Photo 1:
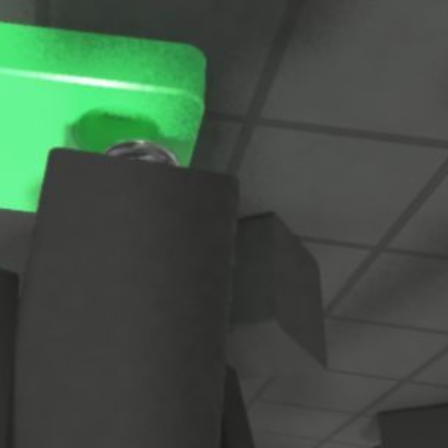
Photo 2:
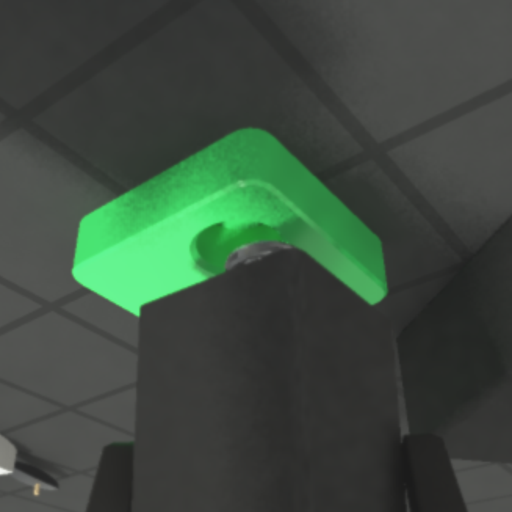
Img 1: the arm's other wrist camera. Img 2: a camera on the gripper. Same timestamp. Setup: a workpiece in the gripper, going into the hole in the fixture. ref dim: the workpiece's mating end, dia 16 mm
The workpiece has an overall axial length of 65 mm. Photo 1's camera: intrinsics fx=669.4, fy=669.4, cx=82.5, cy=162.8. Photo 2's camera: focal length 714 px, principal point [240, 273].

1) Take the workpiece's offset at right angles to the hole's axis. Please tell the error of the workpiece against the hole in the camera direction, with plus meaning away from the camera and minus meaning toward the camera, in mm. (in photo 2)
-1.9 mm
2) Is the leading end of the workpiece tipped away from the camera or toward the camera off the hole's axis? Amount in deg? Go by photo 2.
Toward, 2.8°
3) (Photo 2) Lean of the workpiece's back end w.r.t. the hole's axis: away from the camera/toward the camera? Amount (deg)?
Away, 2.8°
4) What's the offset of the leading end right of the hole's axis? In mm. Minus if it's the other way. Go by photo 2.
5.2
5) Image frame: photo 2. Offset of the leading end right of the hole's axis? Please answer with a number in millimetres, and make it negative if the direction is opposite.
5.2
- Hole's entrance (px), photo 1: [117, 136]
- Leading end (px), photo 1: [140, 160]
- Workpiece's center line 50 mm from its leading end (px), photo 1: [105, 414]
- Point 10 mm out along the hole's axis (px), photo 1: [112, 176]
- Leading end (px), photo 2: [266, 261]
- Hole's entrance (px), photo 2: [239, 250]
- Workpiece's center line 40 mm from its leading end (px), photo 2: [271, 477]
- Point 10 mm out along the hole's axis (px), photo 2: [239, 294]
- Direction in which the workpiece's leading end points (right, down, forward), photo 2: [0.00, -0.86, 0.51]
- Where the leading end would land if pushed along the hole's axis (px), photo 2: [266, 244]
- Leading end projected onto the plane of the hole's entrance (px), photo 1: [142, 144]
